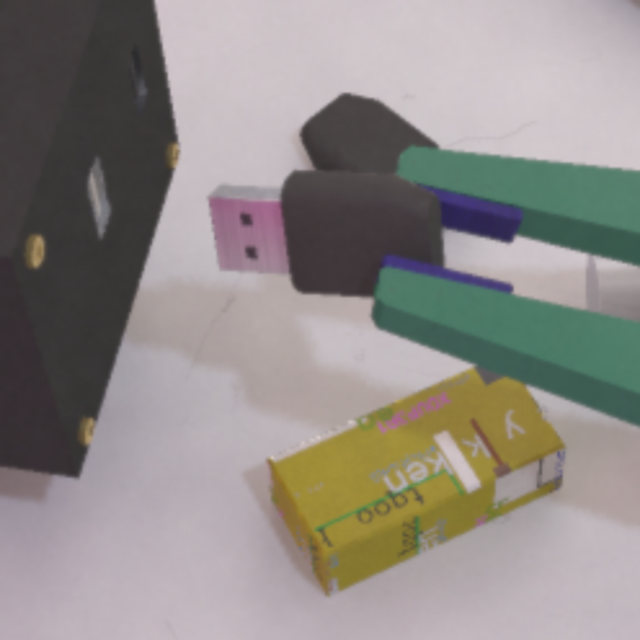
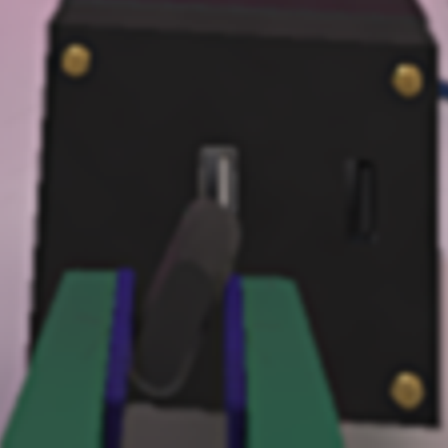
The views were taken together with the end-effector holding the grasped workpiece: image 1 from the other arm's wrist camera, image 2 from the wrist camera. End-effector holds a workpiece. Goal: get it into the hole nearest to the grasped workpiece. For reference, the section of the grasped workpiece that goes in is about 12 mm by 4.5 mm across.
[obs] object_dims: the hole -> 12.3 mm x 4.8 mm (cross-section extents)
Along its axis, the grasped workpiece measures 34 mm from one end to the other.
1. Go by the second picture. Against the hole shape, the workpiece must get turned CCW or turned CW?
CCW
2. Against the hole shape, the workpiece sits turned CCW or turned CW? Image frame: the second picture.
CW
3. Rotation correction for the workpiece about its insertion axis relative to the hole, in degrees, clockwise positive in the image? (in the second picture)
-26
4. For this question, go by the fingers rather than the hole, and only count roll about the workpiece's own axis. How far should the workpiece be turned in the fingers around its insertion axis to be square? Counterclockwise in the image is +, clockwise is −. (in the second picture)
27°
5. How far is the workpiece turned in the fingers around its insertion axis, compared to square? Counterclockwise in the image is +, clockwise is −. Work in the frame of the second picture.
-27°
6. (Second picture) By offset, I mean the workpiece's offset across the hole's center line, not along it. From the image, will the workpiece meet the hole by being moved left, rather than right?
No
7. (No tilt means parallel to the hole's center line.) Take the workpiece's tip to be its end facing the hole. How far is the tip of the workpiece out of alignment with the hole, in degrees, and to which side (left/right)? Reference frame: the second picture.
4 degrees, right
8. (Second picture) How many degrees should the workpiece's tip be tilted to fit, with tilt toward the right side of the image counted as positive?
-4°
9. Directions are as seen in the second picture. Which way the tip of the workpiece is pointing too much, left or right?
It points too much to the right.
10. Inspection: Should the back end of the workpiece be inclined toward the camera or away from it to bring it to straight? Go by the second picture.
The back end should be inclined 12° away from the camera.
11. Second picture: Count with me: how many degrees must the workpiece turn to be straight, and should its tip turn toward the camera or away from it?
12 degrees, toward the camera.
